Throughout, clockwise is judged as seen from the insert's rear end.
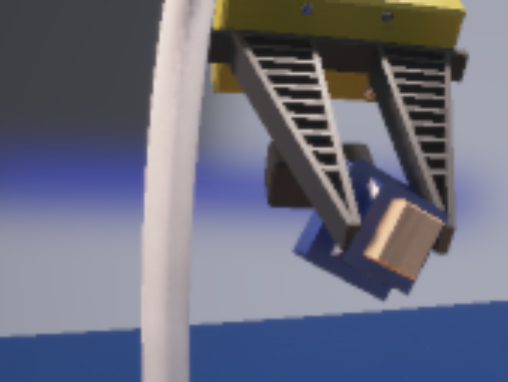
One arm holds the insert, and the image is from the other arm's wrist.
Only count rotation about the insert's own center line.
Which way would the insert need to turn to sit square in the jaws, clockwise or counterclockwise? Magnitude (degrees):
27° clockwise

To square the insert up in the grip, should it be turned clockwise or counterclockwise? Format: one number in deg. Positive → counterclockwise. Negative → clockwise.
-27
